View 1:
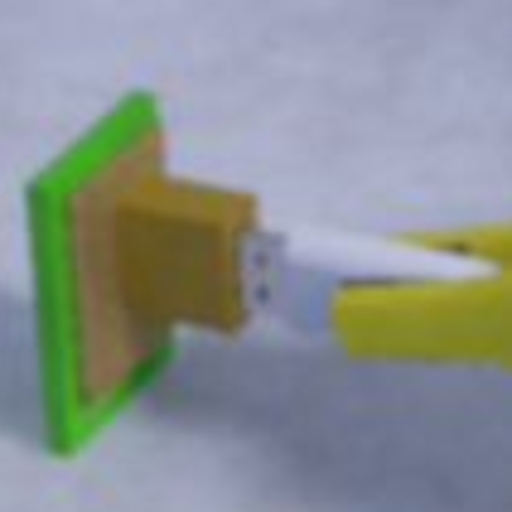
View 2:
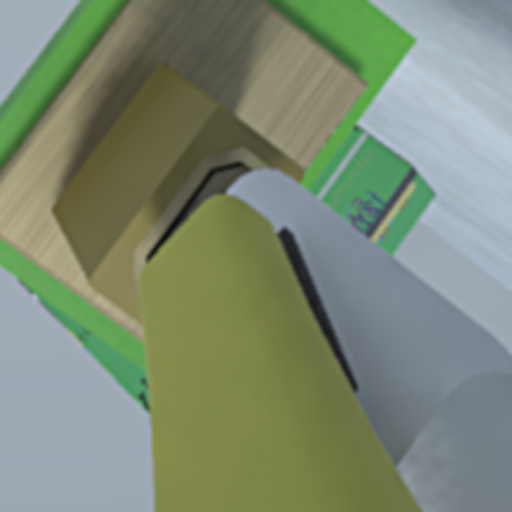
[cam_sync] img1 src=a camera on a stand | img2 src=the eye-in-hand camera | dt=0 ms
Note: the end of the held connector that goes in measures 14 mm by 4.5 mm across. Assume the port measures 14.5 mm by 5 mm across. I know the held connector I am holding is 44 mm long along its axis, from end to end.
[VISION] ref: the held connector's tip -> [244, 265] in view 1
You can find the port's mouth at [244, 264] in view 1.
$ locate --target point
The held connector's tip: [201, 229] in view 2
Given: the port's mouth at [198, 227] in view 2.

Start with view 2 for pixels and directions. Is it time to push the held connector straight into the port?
Yes. It's lined up and straight, so guide it straight in.
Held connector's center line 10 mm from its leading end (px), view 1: [301, 277]
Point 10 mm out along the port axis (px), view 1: [301, 276]
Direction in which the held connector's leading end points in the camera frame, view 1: [-0.93, -0.17, 0.32]
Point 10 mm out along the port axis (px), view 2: [234, 268]
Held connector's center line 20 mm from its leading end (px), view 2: [283, 320]
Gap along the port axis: 0.2 mm
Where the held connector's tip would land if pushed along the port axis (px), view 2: [200, 228]
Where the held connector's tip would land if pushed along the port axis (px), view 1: [243, 265]
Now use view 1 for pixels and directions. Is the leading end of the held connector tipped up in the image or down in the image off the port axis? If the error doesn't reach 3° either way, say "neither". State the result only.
neither
